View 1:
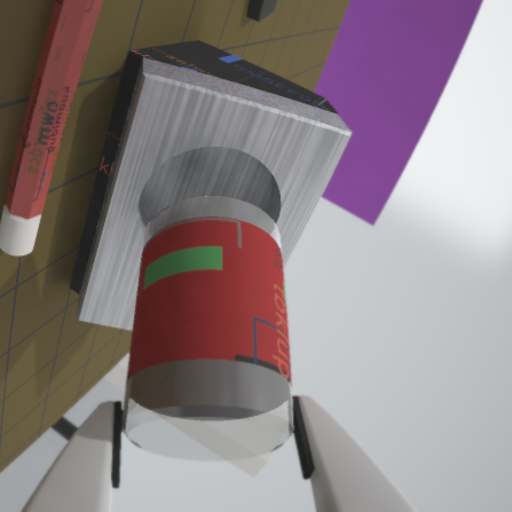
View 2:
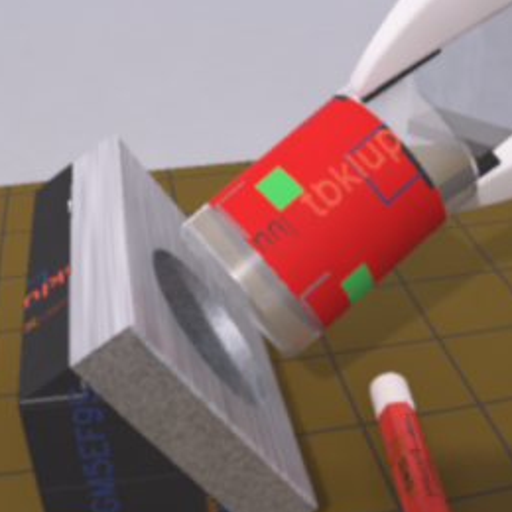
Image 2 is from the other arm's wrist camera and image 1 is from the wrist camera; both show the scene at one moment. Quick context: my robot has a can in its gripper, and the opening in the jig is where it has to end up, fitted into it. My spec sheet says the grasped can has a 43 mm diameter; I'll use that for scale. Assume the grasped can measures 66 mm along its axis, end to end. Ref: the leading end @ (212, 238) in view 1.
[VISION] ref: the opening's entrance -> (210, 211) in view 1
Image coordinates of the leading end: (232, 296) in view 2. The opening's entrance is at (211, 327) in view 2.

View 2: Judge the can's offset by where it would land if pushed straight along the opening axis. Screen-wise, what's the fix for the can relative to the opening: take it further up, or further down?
Take it further down on the screen.
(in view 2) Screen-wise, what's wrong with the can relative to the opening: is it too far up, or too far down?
It's too far up on the screen.
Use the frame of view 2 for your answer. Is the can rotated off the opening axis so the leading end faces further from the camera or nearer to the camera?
nearer
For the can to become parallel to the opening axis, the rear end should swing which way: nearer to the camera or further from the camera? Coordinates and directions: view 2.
nearer
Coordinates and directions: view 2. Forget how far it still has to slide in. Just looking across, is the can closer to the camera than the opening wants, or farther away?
farther away
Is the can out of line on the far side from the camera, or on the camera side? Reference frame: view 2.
On the far side from the camera, 3 mm.
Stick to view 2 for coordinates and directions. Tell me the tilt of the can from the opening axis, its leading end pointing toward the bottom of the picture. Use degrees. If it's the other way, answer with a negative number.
6.6
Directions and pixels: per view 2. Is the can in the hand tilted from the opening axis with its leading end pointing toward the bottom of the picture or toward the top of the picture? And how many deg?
down, 6.6 deg
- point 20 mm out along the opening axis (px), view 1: (217, 249)
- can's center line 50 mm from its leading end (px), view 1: (208, 386)
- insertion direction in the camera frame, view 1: [0.00, -0.54, 0.84]
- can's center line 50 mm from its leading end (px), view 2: (380, 166)
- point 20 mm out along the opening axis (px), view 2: (277, 282)
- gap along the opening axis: 8 mm
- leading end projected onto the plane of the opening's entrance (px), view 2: (206, 314)
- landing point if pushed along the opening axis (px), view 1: (209, 223)
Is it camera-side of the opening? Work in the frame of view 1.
No.
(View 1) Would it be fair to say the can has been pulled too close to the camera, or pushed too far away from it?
pushed
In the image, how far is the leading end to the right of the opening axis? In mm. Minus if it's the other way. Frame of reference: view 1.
-1
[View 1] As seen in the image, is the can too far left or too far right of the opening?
Too far left
